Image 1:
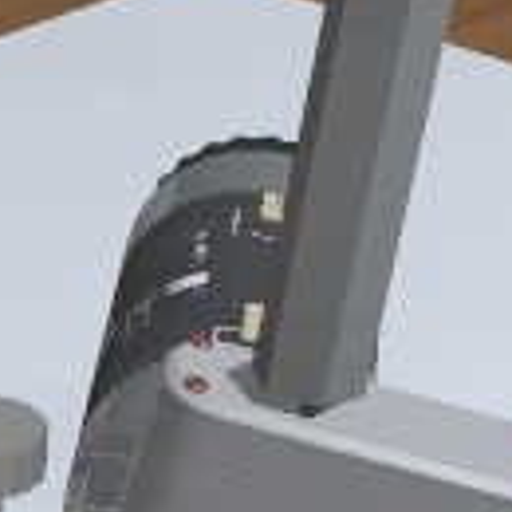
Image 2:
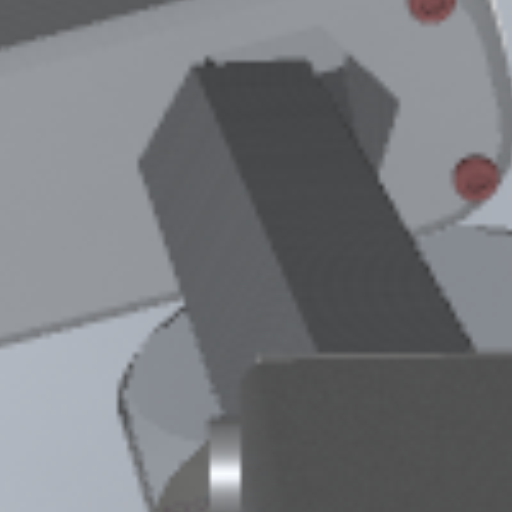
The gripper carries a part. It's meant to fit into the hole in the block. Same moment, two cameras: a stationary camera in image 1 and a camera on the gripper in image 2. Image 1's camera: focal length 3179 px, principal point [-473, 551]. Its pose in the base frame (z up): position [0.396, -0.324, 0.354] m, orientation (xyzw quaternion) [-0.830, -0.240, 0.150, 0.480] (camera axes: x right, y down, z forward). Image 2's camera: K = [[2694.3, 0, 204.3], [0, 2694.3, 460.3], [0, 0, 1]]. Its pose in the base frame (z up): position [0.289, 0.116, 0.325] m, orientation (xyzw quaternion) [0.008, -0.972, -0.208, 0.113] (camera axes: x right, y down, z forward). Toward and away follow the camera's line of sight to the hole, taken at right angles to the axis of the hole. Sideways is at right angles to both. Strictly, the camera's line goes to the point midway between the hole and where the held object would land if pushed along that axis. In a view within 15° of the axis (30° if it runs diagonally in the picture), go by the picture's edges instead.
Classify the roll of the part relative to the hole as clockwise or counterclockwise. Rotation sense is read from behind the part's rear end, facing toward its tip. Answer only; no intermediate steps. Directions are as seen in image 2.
clockwise
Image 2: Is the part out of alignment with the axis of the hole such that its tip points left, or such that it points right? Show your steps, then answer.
Tip at [250, 156]
30 mm back along its center line: [304, 276]
If it were straight, that would be at [261, 288]
The difference has a component of 43.7 px right
At about 11.94 px/mm, that's 43.7 / 11.94 = 3.7 mm
Its rear end leans asin(3.7 / 30) = 7° that way, so its tip points left
So: left
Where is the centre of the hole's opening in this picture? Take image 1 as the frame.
[281, 388]
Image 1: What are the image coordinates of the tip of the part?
[307, 380]
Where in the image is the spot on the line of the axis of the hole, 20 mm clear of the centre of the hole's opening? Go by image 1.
[316, 293]
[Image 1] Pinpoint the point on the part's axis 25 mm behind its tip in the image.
[334, 257]
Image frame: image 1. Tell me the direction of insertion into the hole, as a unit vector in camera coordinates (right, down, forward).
[-0.18, 0.83, 0.53]
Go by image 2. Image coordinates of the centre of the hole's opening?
[289, 132]
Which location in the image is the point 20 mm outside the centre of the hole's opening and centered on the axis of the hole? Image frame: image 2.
[299, 213]
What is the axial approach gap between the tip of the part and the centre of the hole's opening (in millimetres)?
2.7
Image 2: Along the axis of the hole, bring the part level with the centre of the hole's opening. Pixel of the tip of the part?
[249, 146]
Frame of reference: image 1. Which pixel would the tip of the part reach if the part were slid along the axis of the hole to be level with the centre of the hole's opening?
[303, 393]
